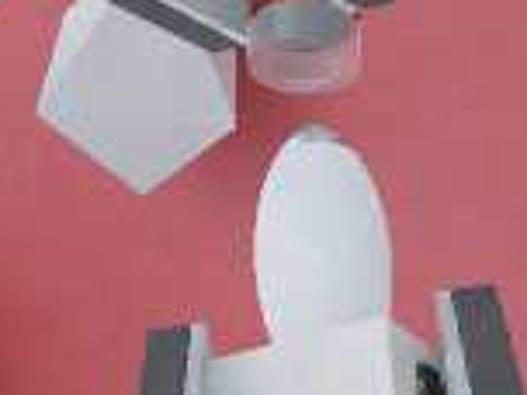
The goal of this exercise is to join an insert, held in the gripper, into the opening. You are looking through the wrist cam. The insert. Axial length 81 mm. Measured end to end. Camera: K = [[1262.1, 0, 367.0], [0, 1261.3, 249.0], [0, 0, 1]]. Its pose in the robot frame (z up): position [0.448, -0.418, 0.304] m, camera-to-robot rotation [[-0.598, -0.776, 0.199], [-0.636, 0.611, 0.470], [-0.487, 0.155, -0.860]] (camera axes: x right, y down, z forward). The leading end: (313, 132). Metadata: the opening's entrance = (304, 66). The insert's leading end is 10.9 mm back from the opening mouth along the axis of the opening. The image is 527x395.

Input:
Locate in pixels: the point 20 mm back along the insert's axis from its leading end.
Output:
(321, 240)
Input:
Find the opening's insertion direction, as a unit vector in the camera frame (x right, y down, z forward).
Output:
[-0.01, -0.93, 0.36]
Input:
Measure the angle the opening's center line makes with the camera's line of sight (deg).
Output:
61
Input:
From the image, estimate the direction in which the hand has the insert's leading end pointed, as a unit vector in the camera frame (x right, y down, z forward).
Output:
[-0.09, -0.90, 0.42]
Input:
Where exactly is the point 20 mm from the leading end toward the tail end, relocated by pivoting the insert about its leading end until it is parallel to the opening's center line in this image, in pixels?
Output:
(312, 244)
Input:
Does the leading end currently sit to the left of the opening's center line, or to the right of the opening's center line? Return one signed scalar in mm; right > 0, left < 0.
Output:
1.6
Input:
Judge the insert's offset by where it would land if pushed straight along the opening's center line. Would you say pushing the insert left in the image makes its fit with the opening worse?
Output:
No
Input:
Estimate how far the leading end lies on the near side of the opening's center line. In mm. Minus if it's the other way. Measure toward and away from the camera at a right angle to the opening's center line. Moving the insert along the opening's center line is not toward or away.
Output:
-2.4
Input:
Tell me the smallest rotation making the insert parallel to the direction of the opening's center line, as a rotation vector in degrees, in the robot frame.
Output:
[-3, 0, -5]
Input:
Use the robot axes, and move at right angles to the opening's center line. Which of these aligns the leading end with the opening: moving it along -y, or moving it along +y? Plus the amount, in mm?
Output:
0.7 mm -y
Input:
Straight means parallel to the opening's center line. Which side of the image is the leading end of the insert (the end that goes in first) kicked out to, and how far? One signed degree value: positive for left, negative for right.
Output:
4°
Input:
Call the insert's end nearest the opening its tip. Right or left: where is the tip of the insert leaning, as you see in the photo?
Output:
left
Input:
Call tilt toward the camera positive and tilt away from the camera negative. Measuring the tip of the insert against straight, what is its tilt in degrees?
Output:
-4°
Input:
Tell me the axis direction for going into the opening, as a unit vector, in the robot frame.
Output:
[0.80, -0.40, -0.45]
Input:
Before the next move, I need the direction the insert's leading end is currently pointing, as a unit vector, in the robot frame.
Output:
[0.84, -0.30, -0.46]
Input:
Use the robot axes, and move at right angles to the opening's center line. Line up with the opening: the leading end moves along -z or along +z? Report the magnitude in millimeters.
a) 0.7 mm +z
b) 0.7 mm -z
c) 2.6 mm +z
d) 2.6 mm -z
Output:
c
